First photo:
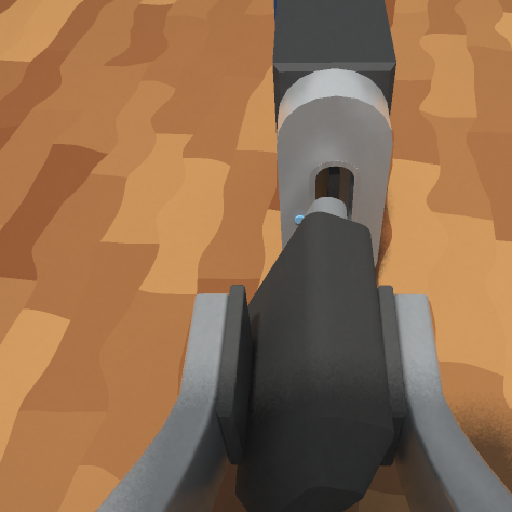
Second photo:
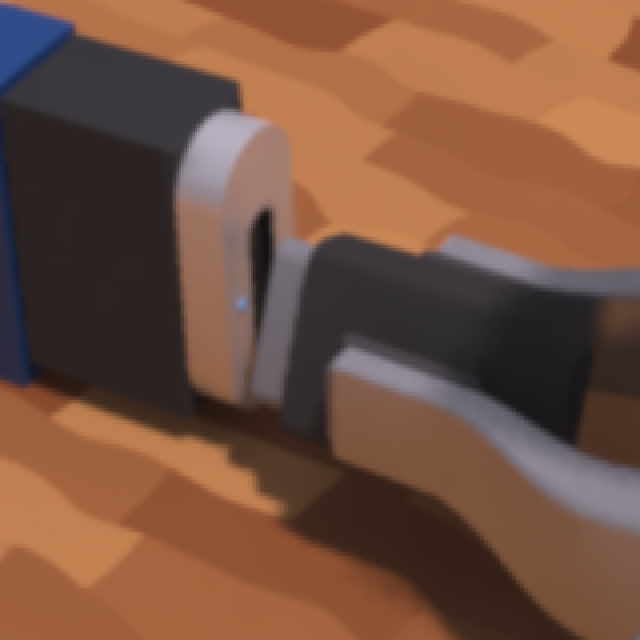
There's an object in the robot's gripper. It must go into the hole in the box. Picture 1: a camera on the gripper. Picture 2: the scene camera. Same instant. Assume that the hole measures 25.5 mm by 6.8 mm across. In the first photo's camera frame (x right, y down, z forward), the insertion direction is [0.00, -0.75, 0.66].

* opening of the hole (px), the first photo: (333, 218)
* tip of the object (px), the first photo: (304, 243)
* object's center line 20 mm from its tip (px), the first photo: (306, 334)
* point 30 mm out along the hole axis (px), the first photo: (339, 358)
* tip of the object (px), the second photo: (272, 319)
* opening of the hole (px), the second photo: (263, 281)
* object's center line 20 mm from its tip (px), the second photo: (393, 358)
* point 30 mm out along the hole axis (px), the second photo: (444, 342)
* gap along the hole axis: 4.6 mm
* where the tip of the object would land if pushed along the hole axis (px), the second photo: (245, 309)
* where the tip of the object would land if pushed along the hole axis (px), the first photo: (304, 225)
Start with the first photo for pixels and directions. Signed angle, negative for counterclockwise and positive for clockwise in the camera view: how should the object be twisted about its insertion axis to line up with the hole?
-25°
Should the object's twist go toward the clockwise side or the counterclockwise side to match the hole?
counterclockwise
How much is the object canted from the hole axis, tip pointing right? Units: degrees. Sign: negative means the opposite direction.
-1
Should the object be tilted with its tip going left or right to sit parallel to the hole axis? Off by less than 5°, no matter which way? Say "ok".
ok
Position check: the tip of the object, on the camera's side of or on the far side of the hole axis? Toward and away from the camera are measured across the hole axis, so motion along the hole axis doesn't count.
far side
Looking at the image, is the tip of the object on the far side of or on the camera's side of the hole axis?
far side
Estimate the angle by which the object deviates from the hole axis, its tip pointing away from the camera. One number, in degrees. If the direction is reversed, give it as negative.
1
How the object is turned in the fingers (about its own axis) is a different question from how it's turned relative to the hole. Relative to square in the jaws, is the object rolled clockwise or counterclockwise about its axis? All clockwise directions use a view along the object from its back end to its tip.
clockwise
